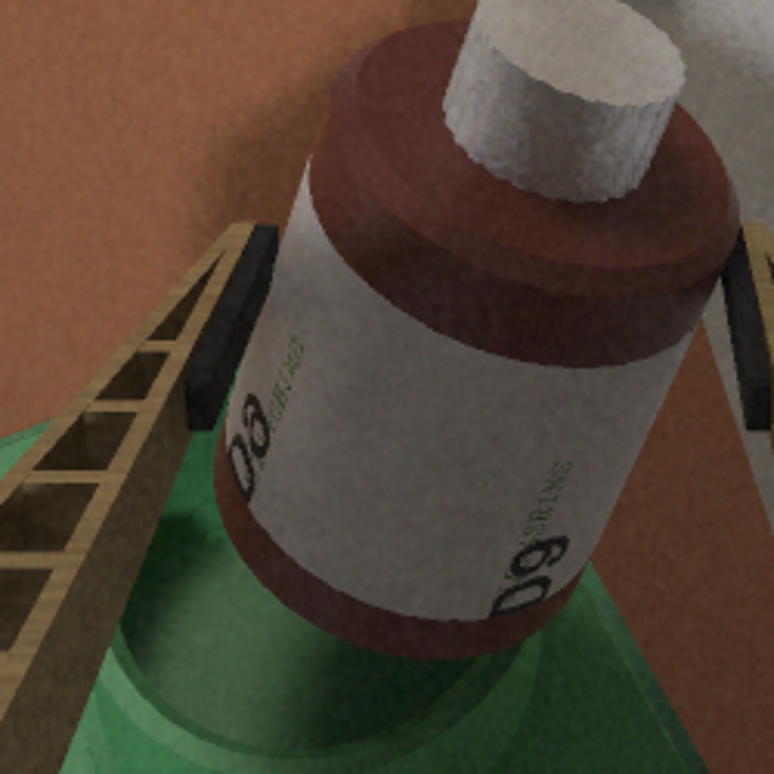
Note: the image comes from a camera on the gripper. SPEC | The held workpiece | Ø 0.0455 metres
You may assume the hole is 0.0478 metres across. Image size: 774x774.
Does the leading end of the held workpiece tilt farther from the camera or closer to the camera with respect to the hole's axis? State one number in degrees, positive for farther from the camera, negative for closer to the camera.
-10
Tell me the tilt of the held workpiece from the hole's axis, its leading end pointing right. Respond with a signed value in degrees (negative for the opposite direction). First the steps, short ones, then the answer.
Leading end at (400, 500)
50 mm back along its center line: (533, 164)
If it were straight, that would be at (402, 216)
The difference has a component of 137.4 px right
At about 9.69 px/mm, that's 137.4 / 9.69 = 14.2 mm
Its rear end leans asin(14.2 / 50) = 16° that way, so its leading end points left
Answer: -16
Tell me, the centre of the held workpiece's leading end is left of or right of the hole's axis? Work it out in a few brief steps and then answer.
Leading end at (400, 500), hole at (317, 535)
Gap along the axis ≈ 7.0 mm
Pushed straight in, it lands at (400, 533)
Its miss has a component of 82.9 px right
Scale that way ≈ 8.42 px/mm
Offset = 82.9 / 8.42 = 9.8 mm
Answer: Right
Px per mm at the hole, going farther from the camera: 7.8
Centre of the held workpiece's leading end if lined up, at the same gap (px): (316, 502)
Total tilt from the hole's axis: 19°
